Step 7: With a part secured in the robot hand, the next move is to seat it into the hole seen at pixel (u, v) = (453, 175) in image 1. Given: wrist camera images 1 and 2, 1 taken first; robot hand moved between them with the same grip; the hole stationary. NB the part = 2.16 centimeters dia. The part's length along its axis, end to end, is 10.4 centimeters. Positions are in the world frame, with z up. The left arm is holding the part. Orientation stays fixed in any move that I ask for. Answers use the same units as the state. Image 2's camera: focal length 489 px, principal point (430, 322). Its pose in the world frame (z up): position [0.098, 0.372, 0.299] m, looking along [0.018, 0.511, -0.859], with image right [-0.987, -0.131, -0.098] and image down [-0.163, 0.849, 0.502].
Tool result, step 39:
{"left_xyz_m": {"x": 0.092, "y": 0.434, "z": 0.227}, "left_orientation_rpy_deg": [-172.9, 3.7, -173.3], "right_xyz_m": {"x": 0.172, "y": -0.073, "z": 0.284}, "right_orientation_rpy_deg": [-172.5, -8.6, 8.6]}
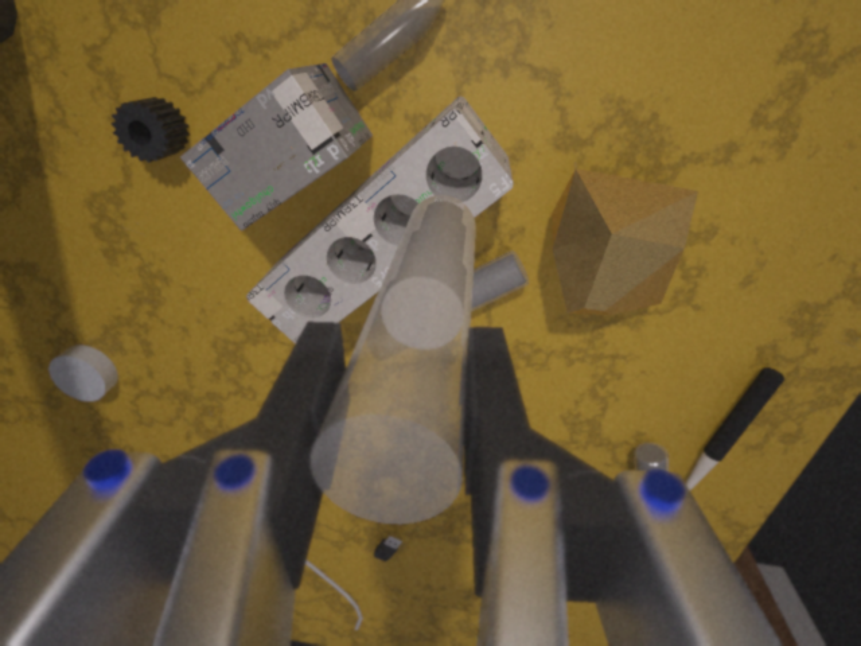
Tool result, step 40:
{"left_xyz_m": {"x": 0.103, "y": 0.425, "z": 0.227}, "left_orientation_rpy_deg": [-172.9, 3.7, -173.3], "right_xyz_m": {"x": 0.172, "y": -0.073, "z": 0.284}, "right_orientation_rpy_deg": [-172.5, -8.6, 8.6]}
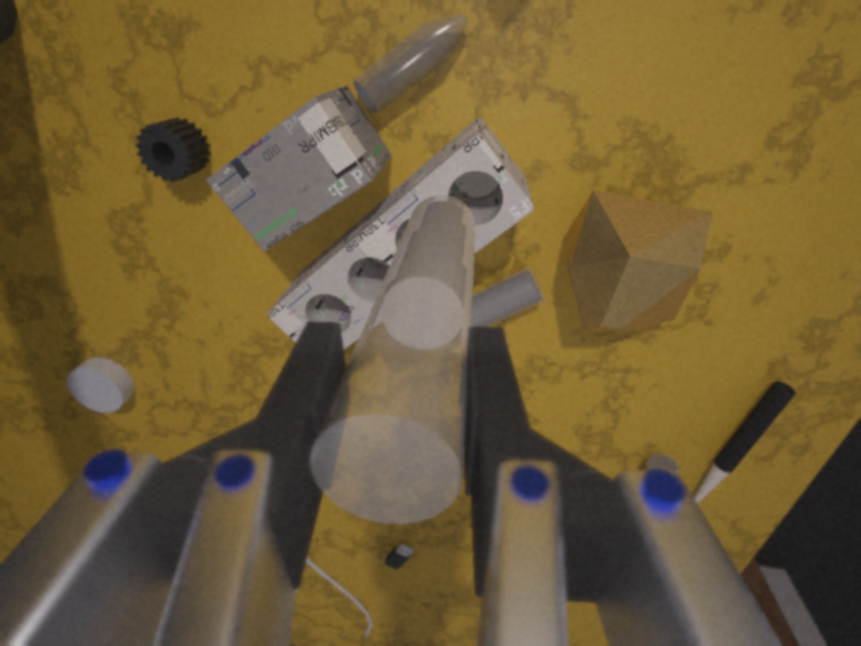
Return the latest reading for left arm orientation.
[-172.9, 3.7, -173.3]

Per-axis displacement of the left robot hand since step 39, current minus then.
{"x": 0.011, "y": -0.009, "z": 0.000}

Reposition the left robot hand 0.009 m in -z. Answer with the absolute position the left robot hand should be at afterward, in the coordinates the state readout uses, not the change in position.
{"x": 0.103, "y": 0.425, "z": 0.218}
